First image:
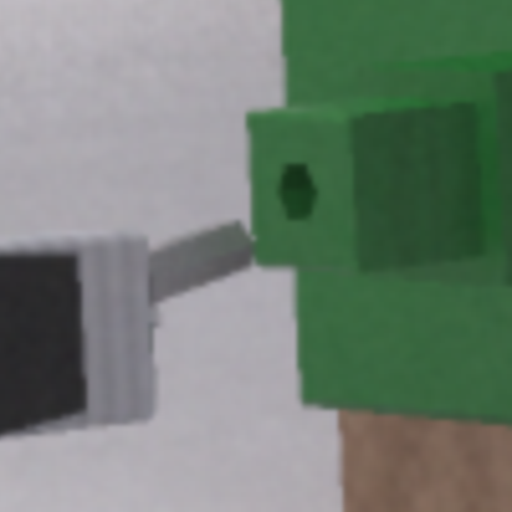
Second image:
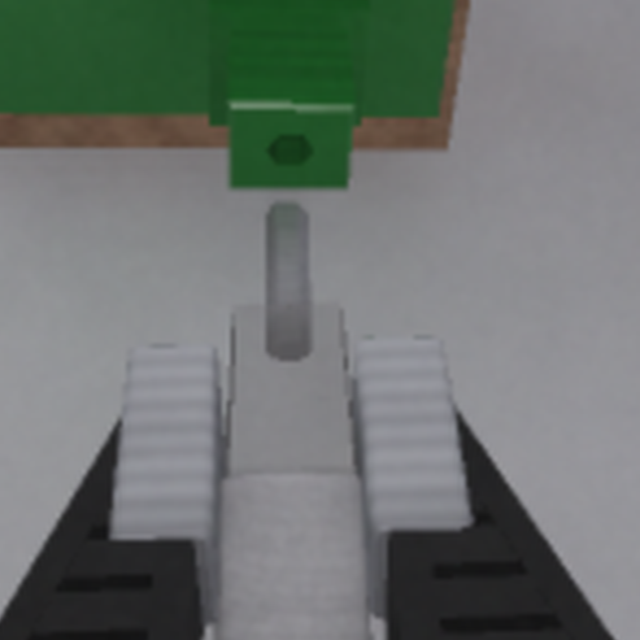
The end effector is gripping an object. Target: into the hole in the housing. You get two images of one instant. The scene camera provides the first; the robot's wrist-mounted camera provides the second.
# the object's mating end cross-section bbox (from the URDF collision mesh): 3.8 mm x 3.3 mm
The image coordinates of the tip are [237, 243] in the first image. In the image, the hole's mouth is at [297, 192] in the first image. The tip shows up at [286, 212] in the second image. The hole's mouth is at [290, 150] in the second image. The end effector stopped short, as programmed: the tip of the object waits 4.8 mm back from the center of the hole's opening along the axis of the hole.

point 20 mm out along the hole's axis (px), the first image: [48, 223]
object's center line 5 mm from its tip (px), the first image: [177, 265]
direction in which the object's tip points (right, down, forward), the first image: [0.67, -0.24, 0.71]
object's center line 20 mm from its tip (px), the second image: [290, 433]
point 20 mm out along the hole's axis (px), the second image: [296, 331]
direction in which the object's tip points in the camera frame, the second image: [-0.02, -0.75, 0.66]
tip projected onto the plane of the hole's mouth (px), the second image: [285, 174]
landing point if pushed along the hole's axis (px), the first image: [295, 235]

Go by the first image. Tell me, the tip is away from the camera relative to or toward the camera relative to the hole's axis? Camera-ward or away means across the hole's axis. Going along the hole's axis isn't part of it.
away

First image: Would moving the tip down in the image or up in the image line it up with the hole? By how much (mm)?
up, 2.8 mm

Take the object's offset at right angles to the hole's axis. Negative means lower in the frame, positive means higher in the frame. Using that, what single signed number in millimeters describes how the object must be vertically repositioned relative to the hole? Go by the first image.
+2.8 mm

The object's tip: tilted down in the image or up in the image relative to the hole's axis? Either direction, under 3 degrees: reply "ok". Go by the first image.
up

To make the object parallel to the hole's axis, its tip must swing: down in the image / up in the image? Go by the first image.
down

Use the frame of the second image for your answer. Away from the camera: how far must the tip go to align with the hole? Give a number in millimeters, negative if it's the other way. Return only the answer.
-2.9
